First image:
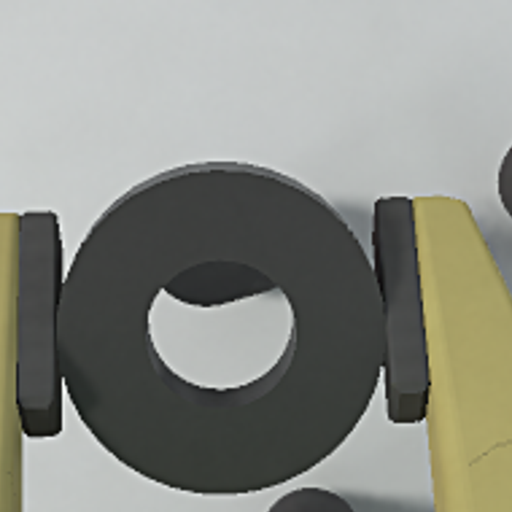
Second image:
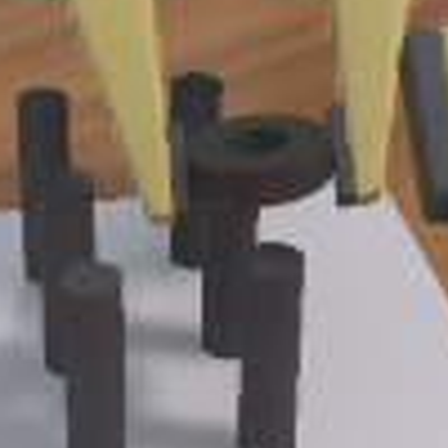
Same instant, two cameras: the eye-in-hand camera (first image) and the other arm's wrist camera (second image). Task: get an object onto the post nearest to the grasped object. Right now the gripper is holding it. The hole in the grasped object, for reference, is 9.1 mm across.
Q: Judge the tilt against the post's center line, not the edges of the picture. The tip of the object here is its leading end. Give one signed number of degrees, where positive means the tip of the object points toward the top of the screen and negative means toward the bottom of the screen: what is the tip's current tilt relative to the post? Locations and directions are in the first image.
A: 8
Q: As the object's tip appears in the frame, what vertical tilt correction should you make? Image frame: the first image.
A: Tip tilted down
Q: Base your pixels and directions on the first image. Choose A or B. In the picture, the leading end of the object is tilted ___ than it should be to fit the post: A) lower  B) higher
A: B
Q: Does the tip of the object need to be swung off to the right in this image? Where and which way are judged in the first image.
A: Yes.
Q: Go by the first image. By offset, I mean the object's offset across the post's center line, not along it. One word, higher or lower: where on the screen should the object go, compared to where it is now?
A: higher
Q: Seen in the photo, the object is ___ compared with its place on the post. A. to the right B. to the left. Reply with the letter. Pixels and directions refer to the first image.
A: A
